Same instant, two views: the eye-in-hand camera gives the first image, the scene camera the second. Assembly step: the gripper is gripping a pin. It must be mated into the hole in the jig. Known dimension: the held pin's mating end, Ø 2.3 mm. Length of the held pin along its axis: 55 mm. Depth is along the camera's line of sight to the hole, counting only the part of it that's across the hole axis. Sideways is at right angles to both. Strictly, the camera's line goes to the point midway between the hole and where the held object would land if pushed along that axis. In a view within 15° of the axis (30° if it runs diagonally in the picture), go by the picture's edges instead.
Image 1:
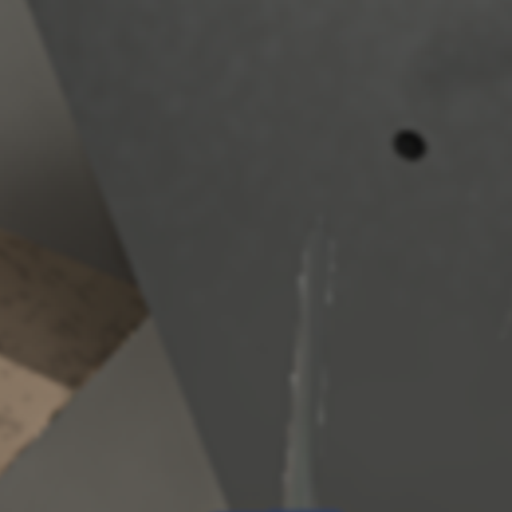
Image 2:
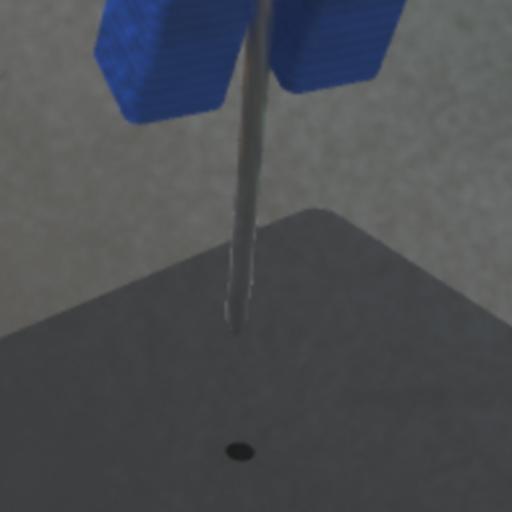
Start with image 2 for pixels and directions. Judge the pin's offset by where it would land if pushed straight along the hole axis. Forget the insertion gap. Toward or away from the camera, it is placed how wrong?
Too far away from the camera
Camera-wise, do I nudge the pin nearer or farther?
nearer
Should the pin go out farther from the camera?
No
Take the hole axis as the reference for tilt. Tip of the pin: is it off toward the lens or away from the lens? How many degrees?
Away from the lens, 19°
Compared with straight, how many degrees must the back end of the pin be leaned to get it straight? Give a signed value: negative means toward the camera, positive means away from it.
+19°
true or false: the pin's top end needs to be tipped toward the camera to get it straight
false
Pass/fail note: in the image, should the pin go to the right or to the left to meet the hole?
To the right
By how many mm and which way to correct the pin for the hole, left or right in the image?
1.9 mm right
